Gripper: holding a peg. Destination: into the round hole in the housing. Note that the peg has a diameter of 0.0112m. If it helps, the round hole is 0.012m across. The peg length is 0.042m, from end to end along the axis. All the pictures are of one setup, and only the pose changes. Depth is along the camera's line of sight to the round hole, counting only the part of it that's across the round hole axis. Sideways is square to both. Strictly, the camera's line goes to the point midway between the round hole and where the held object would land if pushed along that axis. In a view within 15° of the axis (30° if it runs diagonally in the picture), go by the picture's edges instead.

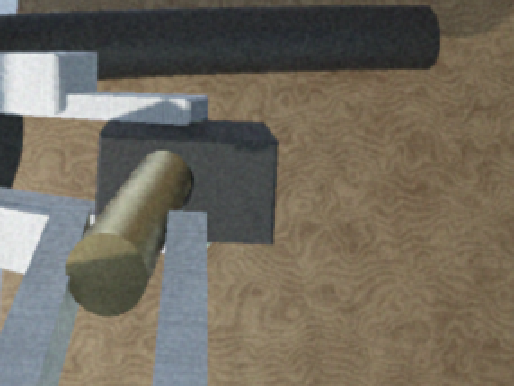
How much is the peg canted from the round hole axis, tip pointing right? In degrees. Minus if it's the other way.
8.4
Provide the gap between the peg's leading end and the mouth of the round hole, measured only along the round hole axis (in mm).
12.8 mm

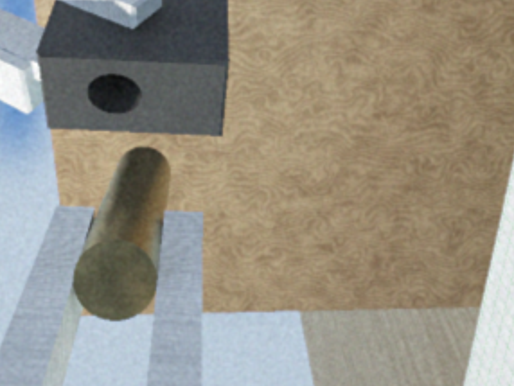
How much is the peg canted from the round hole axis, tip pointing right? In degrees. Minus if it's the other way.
4.1
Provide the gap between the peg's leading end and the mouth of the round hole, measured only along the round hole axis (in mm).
15.9 mm

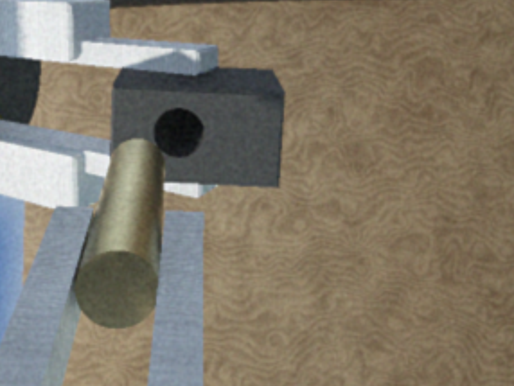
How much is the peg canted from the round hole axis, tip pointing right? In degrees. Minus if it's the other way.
-2.3
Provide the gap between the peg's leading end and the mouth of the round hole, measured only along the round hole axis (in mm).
19.4 mm

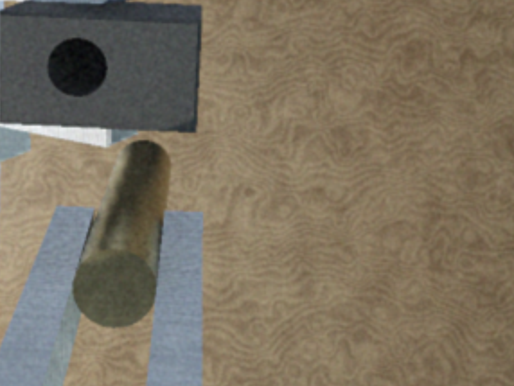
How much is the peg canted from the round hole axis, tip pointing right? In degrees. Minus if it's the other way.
0.0
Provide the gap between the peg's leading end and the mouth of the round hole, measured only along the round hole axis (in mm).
0.3 mm

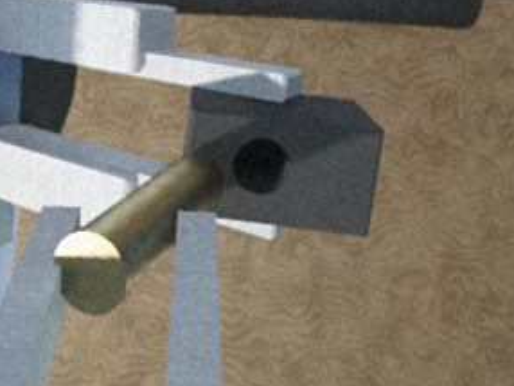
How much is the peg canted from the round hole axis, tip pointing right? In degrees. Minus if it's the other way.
19.3
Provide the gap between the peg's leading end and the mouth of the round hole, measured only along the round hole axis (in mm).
4.3 mm

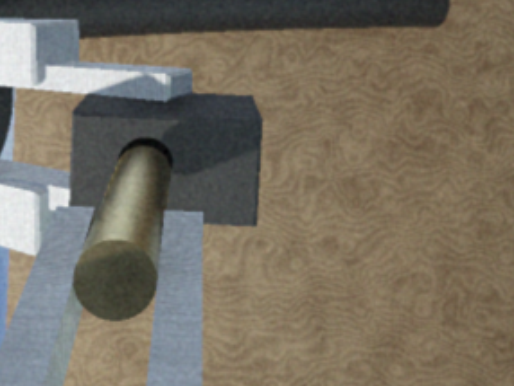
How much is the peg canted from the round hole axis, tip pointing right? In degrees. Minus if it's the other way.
0.0
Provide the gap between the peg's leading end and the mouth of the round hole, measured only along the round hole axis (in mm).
5.4 mm

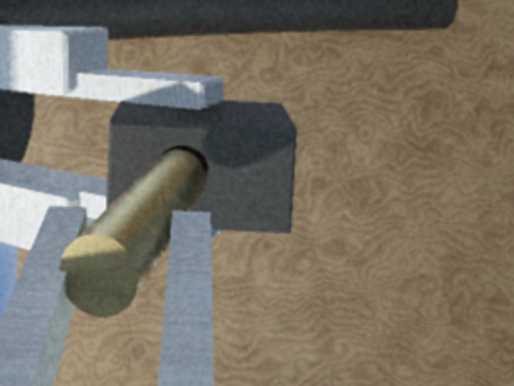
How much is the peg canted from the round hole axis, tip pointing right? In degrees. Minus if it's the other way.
13.0
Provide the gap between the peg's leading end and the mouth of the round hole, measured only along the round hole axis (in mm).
8.0 mm

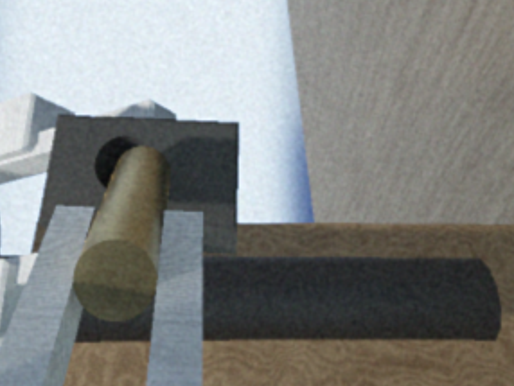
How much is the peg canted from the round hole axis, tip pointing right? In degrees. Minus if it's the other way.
13.3
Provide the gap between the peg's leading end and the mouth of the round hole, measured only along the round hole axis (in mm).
3.3 mm
